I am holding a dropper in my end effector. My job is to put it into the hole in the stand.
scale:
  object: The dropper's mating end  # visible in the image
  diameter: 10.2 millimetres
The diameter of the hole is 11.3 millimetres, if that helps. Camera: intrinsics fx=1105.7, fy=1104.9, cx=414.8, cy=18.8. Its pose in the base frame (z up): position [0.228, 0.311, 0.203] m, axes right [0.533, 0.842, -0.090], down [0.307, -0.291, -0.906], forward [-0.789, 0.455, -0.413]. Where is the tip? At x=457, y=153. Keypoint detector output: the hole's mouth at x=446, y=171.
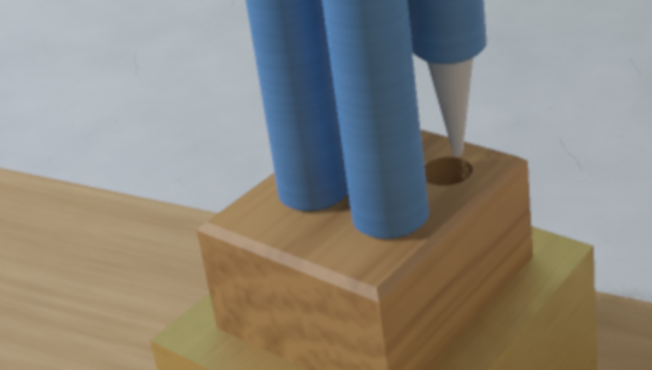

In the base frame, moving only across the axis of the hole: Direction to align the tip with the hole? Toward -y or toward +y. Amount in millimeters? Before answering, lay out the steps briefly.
Move to the right ≈ -2.7 mm, along [0.52, 0.85, 0.00]
Move away from the viewer ≈ 1.6 mm, along [-0.85, 0.52, 0.00]
y: -2.7 × 0.85 + 1.6 × 0.52 = -1.5 mm
=> 1.5 mm -y

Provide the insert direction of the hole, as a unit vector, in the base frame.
[0.00, 0.00, -1.00]

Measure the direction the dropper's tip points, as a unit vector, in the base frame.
[0.00, 0.00, -1.00]

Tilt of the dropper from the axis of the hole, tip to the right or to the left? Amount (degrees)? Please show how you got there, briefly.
Tip at x=457, y=153
30 mm back along its center line: x=446, y=24
If it were straight, that would be at x=446, y=24
The difference has a component of 0.2 px to the right
At about 5.05 px/mm, that's 0.2 / 5.05 = 0.0 mm
Its tail end leans asin(0.0 / 30) = 0° that way
=> 0°

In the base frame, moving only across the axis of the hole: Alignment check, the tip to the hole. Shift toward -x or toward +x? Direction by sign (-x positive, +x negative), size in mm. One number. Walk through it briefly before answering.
Move to the right ≈ -2.7 mm, along [0.52, 0.85, 0.00]
Move away from the viewer ≈ 1.6 mm, along [-0.85, 0.52, 0.00]
x: -2.7 × 0.52 + 1.6 × -0.85 = -2.8 mm
=> 2.8

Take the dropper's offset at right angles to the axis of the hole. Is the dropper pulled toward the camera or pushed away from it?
pulled

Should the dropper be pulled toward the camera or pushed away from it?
pushed

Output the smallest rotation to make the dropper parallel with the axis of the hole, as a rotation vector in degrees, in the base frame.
[0, 0, 0]
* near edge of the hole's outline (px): x=447, y=185
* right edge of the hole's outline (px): x=472, y=168
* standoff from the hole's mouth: 5.0 mm
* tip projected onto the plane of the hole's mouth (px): x=459, y=174
